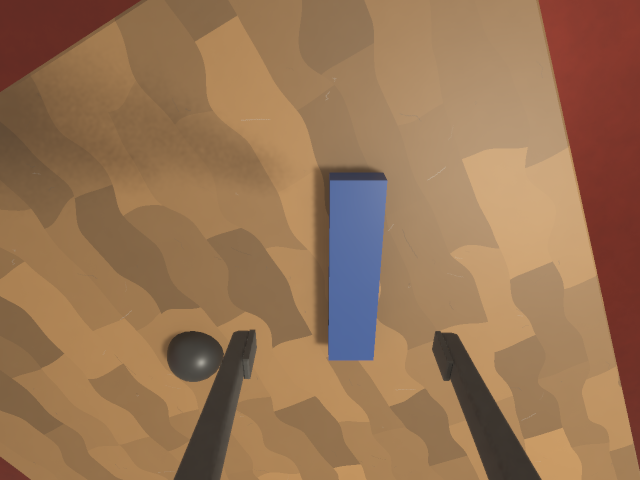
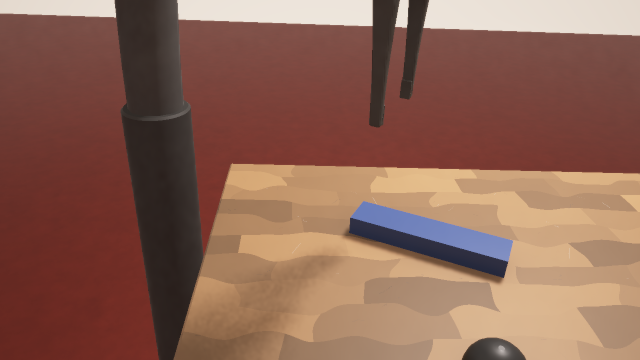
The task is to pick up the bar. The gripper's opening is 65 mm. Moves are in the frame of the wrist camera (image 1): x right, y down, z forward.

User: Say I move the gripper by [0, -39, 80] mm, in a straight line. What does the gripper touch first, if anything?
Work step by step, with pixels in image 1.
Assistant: Path of the gripper's tip: [344, 339] to [336, 234]
Height above the table: 124 mm to 34 mm
Nothing is in the way.
Answer: Nothing
